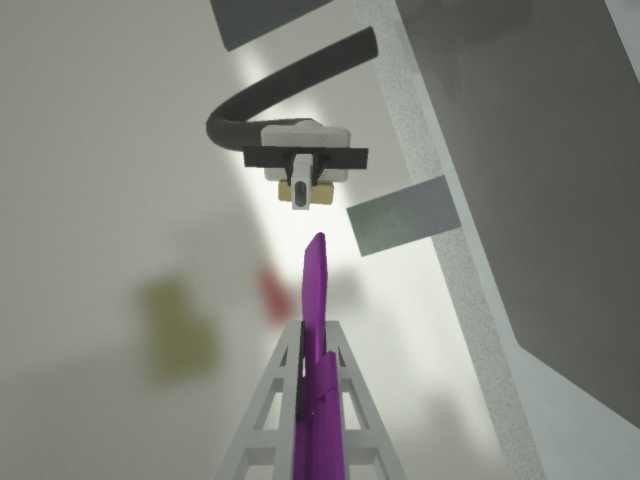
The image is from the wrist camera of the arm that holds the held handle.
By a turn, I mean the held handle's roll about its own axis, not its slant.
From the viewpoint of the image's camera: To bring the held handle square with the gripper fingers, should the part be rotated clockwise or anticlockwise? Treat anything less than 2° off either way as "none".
anticlockwise
